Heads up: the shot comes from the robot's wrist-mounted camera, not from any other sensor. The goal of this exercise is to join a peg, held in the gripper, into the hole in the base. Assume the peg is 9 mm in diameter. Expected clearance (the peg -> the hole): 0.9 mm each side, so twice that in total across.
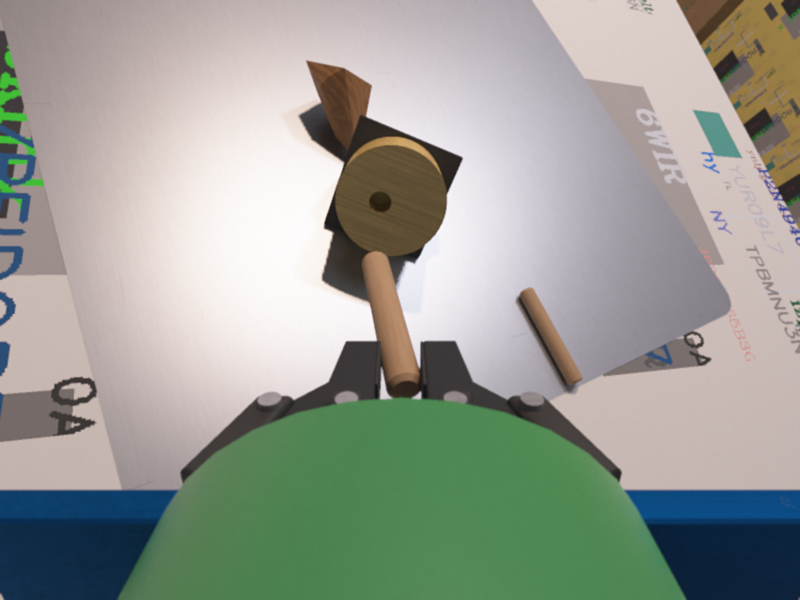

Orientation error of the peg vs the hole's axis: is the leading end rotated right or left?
Left
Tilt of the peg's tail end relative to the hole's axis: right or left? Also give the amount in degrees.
Right, 9.3 degrees
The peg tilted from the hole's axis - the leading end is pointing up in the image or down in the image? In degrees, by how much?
Up, 9.3 degrees
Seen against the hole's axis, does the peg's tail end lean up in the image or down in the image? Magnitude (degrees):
Down, 9.3 degrees
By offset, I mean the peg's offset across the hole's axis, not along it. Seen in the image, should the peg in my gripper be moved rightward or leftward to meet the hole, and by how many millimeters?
Leftward, 1.1 mm
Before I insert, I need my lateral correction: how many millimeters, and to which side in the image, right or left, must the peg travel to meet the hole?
1.1 mm, left
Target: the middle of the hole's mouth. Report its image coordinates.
(380, 202)
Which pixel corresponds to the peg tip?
(374, 261)
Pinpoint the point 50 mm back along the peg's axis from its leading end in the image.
(398, 360)
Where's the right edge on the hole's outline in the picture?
(391, 202)
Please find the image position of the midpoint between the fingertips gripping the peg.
(400, 357)
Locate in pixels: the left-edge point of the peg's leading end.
(365, 262)
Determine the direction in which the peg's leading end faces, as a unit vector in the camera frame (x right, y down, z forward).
[-0.16, -0.56, 0.81]
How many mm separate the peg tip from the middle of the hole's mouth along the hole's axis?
Unclear when looking along the axis: roughly 76 to 100 mm. A side view would help.
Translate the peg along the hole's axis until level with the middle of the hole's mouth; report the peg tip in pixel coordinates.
(382, 203)
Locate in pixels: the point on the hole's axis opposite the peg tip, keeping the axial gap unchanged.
(371, 260)
